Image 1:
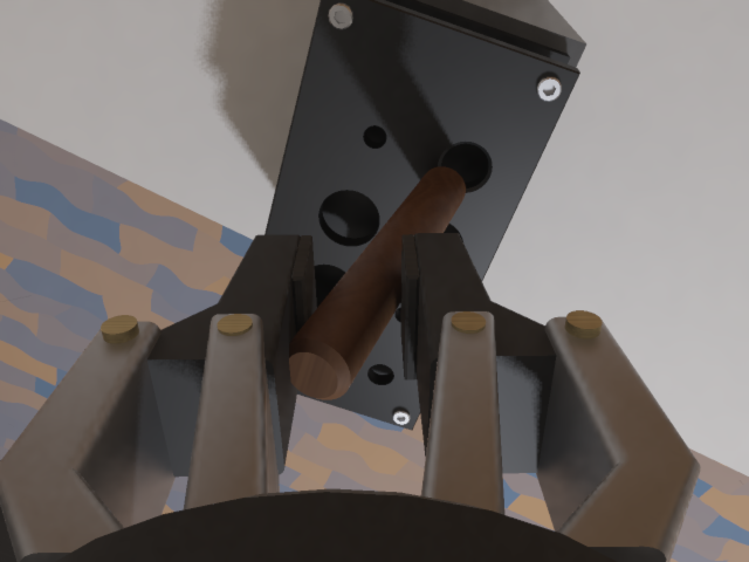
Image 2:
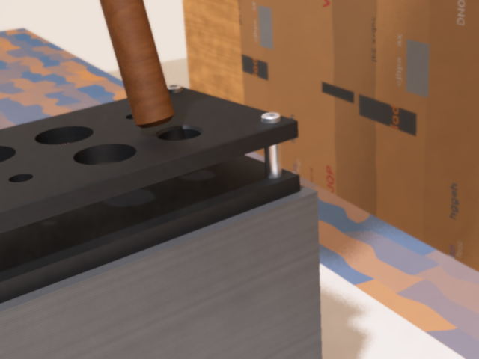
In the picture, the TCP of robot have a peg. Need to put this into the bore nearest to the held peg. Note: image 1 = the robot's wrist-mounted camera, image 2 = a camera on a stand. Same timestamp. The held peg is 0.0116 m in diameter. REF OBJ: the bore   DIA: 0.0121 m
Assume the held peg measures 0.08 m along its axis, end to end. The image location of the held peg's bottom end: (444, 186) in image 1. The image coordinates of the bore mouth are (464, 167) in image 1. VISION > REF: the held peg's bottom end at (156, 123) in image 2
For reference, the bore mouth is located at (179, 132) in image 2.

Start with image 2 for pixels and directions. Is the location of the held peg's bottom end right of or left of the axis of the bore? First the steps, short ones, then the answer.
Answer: Tip at (156, 123), bore at (179, 132)
Gap along the axis ≈ 3.2 mm
Pushed straight in, it lands at (157, 134)
Its miss has a component of 22.1 px left
Scale that way ≈ 3.51 px/mm
Offset = 22.1 / 3.51 = 6.3 mm
=> Left

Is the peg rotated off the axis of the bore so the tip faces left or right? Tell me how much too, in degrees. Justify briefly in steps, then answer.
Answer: Tip at (156, 123)
30 mm back along its center line: (126, 19)
If it were straight, that would be at (145, 17)
The difference has a component of 18.8 px left
At about 3.69 px/mm, that's 18.8 / 3.69 = 5.1 mm
Its tail end leans asin(5.1 / 30) = 10° that way, so its tip points right
=> Right, 10 degrees

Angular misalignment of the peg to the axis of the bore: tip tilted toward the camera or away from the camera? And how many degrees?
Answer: Toward, 9 degrees

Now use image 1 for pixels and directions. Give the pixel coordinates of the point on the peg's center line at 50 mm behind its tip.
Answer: (378, 280)

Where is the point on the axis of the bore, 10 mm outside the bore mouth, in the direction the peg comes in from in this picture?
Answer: (464, 182)

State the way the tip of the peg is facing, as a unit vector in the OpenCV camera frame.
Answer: [0.34, -0.48, 0.81]

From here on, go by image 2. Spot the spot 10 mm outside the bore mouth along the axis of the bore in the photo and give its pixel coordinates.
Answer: (176, 98)

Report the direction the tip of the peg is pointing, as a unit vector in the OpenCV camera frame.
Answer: [0.24, 0.94, 0.23]

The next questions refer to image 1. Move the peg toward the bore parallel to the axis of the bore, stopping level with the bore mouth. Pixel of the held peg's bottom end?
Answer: (444, 181)

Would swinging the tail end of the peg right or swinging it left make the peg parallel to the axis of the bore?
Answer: Right

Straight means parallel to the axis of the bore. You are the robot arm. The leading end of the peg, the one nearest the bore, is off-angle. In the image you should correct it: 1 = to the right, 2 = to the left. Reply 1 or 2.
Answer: 2
